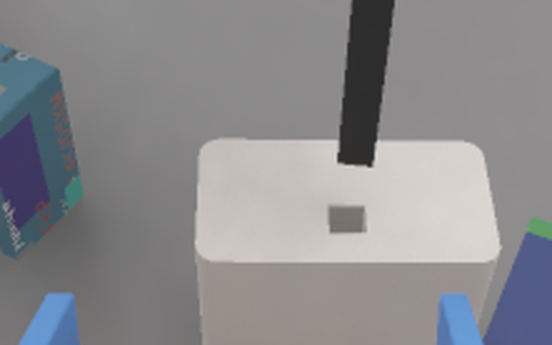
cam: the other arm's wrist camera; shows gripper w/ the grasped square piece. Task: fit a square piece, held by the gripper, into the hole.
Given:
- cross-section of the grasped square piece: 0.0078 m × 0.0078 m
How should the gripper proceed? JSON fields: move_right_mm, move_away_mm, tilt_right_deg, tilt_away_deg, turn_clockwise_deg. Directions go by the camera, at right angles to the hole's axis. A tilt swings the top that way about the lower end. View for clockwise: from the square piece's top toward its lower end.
{"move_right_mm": -0.3, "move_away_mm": 3.7, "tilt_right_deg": 0, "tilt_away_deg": 0, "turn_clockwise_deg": -8}
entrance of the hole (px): [347, 219]
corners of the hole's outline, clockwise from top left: [328, 205], [364, 205], [367, 233], [329, 233]
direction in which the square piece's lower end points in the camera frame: [-0.04, 0.59, 0.81]
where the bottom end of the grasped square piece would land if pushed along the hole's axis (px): [347, 231]
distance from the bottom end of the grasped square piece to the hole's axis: 3.8 mm
